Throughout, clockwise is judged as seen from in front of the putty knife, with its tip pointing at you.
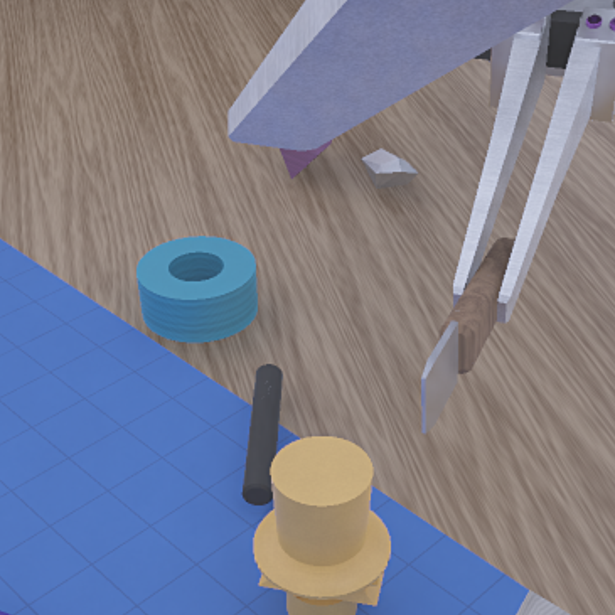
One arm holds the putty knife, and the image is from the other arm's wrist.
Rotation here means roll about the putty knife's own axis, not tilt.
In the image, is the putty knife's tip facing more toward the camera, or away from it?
Toward

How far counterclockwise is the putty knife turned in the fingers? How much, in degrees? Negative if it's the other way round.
7.2

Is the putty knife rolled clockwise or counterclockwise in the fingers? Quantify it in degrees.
Counterclockwise, 7.2 deg
